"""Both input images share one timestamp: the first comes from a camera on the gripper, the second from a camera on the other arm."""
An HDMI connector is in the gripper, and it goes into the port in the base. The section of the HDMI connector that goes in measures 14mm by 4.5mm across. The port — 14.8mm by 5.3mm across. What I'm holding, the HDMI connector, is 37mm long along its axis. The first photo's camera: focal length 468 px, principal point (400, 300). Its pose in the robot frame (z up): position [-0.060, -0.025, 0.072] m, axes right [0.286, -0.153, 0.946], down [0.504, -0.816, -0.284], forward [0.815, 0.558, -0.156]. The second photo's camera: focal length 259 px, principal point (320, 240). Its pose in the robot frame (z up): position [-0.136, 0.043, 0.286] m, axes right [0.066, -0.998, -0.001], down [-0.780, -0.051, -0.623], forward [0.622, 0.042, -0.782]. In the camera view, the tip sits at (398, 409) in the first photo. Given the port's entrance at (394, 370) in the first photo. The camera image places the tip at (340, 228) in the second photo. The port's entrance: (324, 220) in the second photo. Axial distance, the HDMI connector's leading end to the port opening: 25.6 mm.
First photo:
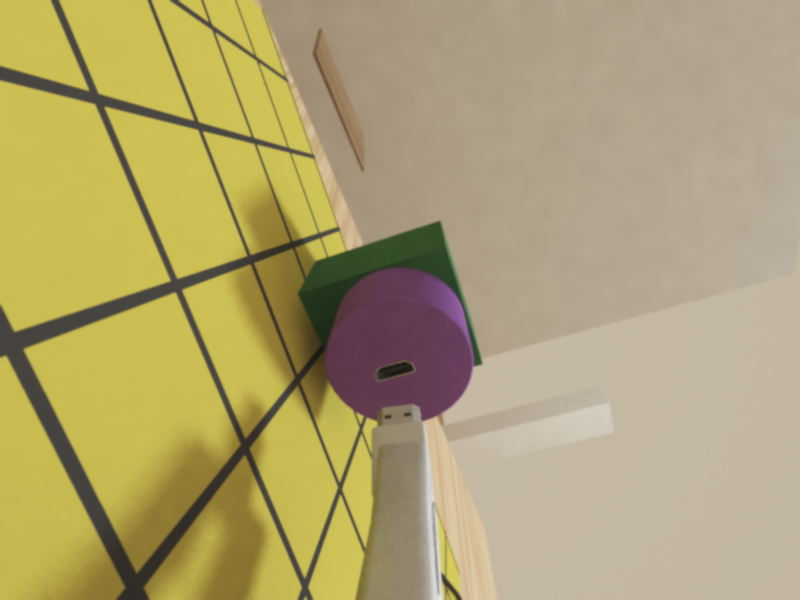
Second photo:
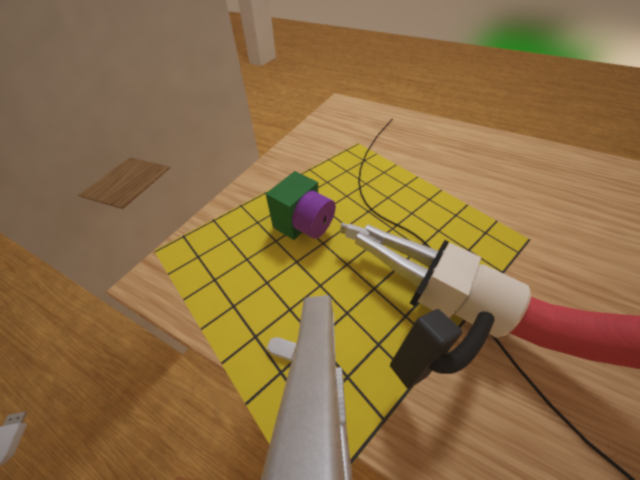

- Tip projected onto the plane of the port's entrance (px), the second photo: (324, 219)
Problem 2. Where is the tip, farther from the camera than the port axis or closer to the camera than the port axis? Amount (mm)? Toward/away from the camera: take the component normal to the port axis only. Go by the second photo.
2.5 mm closer
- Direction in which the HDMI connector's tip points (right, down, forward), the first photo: [-0.05, -0.59, 0.81]
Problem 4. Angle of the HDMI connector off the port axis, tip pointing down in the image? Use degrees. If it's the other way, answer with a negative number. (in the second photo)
10
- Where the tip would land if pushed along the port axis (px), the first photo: (400, 367)
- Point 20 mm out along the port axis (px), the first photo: (391, 402)
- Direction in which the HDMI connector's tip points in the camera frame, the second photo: [-0.91, -0.32, 0.26]
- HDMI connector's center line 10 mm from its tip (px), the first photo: (399, 434)
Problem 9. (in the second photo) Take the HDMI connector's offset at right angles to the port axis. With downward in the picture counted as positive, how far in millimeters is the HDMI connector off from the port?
-1.1 mm
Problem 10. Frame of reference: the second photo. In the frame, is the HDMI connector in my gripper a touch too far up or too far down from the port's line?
up
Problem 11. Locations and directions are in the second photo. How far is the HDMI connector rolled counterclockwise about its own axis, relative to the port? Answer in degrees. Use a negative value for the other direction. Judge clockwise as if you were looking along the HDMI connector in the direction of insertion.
-11
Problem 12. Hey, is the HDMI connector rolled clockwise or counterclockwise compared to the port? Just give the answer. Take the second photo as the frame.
Clockwise
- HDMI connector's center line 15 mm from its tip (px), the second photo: (351, 231)
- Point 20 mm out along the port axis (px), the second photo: (337, 227)
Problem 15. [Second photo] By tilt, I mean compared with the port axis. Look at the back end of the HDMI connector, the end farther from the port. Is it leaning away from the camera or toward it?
Away
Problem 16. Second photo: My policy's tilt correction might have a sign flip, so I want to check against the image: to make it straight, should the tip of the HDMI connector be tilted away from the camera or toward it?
The tip should be tilted away from the camera.
